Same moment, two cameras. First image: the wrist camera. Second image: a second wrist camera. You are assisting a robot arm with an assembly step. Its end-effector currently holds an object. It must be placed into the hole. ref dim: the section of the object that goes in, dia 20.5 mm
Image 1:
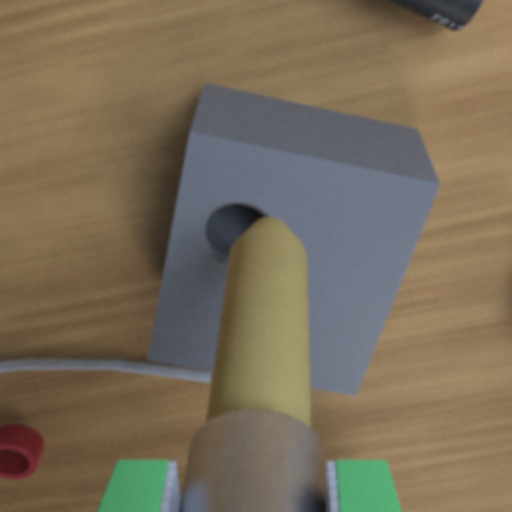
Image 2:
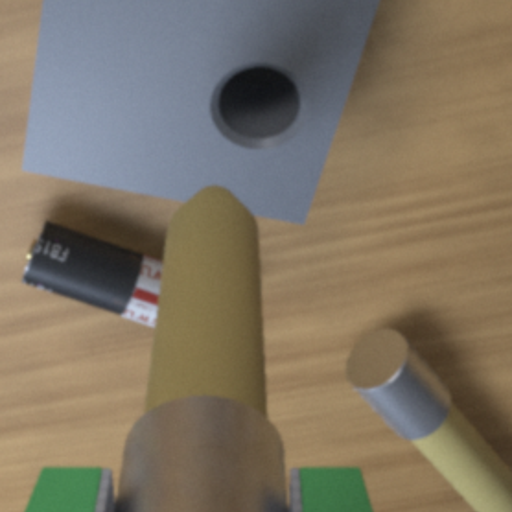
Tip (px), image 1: (269, 231)
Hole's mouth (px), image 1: (237, 235)
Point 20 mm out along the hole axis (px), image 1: (232, 275)
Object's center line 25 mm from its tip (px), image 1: (266, 292)
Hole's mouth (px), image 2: (259, 107)
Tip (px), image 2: (214, 203)
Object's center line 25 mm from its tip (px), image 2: (211, 270)
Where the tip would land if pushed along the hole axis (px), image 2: (217, 158)
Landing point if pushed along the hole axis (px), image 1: (271, 194)
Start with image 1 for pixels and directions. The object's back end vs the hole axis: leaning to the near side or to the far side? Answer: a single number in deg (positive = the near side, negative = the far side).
-2
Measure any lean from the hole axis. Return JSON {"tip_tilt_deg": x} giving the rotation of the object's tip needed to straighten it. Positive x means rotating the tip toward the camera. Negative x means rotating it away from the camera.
{"tip_tilt_deg": -2}
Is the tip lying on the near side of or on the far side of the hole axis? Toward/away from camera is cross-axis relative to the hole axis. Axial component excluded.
Near side
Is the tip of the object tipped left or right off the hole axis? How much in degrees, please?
0°
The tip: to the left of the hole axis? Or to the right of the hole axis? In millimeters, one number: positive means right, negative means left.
9.5
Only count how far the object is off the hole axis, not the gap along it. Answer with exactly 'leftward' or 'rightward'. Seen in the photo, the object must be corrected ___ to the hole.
leftward
